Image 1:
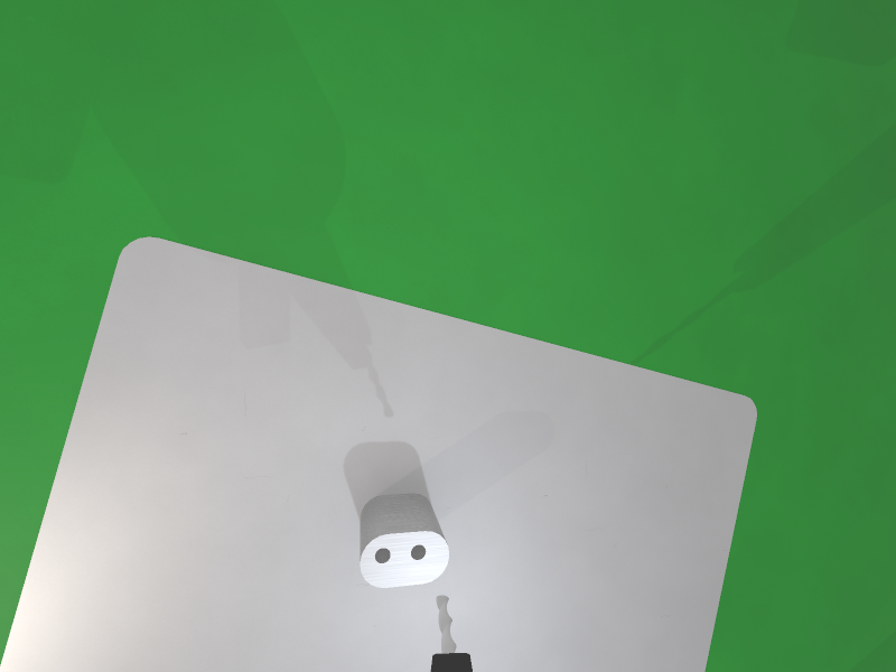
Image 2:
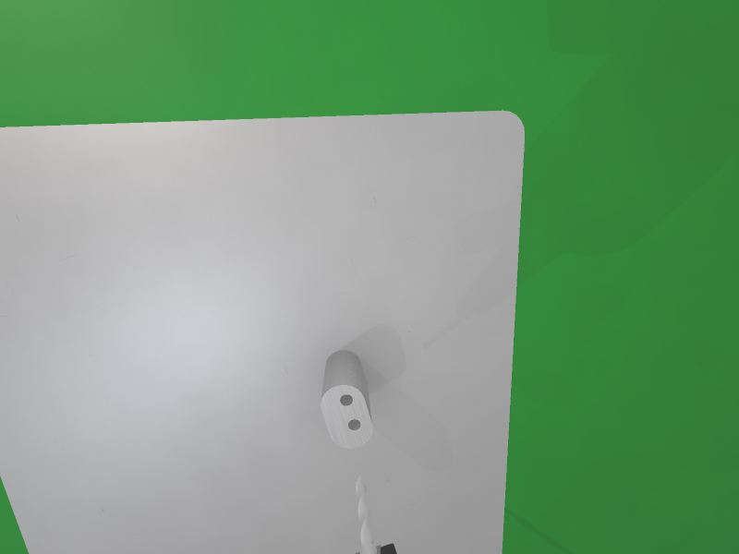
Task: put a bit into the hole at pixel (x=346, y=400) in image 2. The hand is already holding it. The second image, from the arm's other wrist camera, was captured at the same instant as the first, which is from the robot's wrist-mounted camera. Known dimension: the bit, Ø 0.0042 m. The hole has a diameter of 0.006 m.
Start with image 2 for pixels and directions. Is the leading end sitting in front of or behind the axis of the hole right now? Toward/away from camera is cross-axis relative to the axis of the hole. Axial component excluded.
behind
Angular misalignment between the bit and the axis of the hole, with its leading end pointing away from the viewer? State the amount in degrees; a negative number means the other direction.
8
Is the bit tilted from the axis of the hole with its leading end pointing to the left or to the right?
left
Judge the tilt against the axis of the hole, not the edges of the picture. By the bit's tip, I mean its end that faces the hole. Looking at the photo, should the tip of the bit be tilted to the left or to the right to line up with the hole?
To the right.
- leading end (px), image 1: (442, 598)
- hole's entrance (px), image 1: (382, 555)
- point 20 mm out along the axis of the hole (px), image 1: (386, 589)
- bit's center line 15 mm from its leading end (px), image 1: (446, 630)
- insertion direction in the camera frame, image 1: [-0.22, -0.01, 0.98]
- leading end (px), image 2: (360, 480)
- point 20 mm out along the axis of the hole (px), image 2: (346, 429)
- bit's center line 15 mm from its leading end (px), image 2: (363, 511)
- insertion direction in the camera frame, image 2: [-0.07, -0.22, 0.97]
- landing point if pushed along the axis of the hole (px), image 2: (357, 431)
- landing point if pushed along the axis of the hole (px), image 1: (427, 550)
